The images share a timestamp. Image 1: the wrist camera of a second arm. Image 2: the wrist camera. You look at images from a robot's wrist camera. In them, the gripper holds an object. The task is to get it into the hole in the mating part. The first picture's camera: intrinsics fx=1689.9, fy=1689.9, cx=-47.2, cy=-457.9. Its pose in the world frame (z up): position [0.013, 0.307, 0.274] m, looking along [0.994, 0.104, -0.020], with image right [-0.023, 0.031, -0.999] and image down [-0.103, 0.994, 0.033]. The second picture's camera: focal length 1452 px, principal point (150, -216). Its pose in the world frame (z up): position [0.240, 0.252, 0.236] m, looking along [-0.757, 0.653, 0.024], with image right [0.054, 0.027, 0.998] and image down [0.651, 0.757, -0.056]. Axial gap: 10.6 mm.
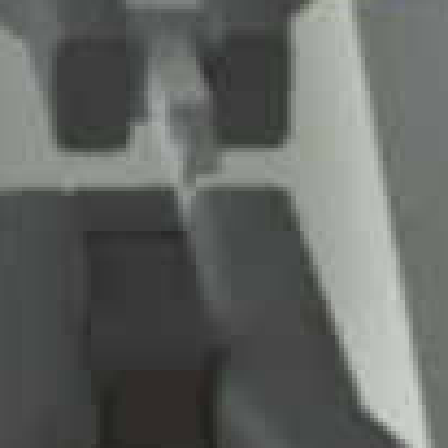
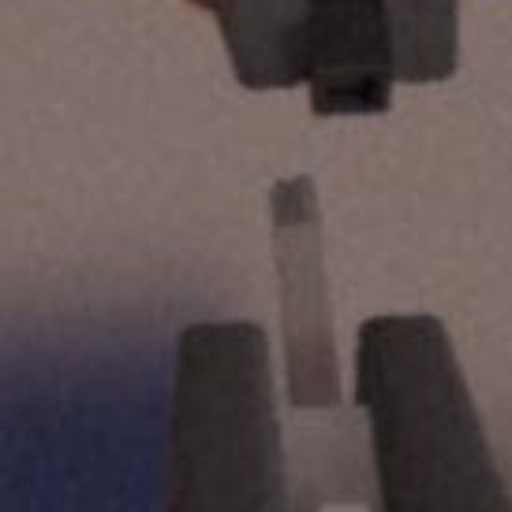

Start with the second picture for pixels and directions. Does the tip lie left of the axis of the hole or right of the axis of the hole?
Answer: Left
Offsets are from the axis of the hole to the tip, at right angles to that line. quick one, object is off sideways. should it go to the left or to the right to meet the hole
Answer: to the right
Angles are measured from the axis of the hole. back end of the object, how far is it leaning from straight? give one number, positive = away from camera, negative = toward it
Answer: +3°
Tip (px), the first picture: (199, 170)
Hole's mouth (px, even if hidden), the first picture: (124, 232)
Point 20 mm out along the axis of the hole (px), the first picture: (103, 124)
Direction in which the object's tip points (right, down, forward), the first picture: [-0.01, 0.06, -1.00]
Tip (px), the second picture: (290, 182)
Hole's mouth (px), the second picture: (353, 93)
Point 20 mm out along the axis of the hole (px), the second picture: (380, 261)
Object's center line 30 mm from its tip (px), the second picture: (325, 489)
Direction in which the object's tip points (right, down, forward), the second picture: [-0.03, -0.69, 0.73]
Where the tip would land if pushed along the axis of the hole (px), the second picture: (280, 97)
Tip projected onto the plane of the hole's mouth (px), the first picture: (217, 231)
